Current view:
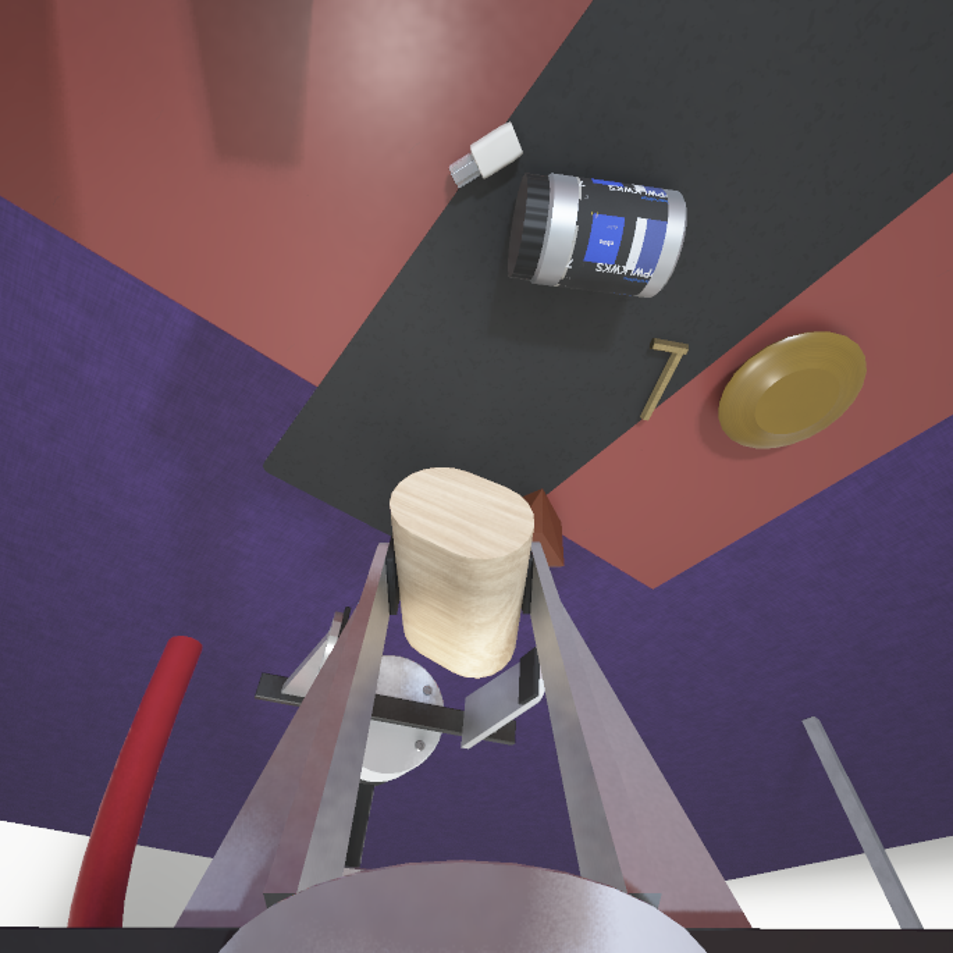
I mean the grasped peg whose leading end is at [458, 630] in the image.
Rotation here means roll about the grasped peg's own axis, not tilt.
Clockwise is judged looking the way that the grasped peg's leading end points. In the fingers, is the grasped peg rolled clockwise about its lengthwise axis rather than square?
yes
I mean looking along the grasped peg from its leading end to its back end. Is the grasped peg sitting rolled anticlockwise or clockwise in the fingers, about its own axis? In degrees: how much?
anticlockwise, 32°
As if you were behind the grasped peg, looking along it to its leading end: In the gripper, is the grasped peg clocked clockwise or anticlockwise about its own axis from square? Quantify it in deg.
clockwise, 32°
